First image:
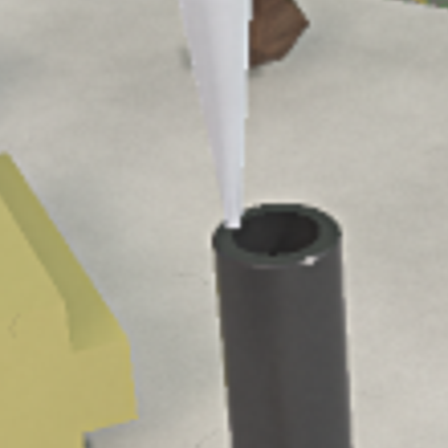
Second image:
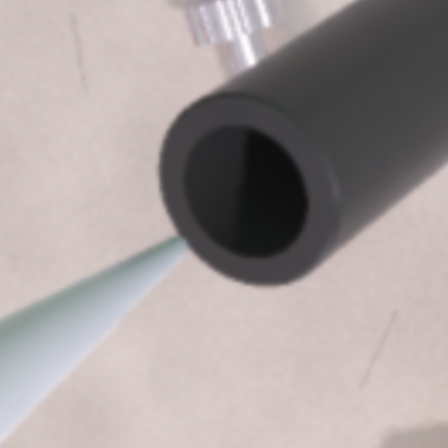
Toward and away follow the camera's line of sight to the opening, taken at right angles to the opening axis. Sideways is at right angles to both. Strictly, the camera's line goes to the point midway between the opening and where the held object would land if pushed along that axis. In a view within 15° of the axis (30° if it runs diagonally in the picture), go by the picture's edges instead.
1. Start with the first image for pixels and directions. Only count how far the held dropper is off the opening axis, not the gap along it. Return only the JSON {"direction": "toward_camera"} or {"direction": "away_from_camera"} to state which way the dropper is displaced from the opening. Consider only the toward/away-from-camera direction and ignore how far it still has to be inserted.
{"direction": "toward_camera"}

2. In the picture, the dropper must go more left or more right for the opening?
More right
